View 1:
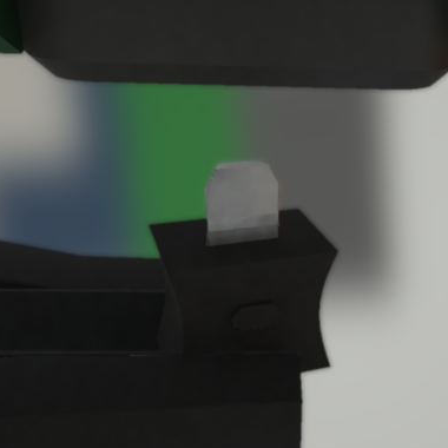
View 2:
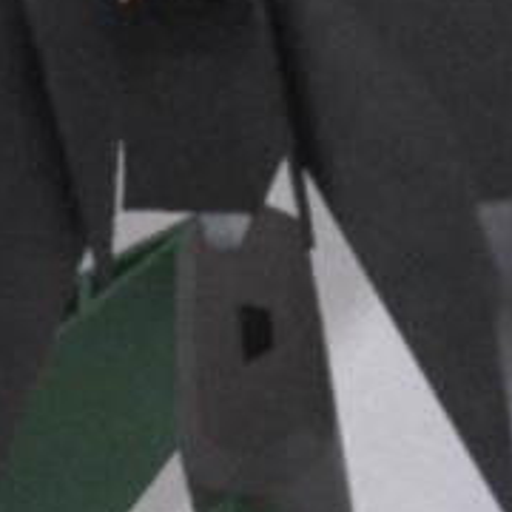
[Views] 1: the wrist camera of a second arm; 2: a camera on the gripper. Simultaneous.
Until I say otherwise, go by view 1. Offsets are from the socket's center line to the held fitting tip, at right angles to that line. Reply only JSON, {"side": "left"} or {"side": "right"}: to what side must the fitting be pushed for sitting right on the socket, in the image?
{"side": "left"}
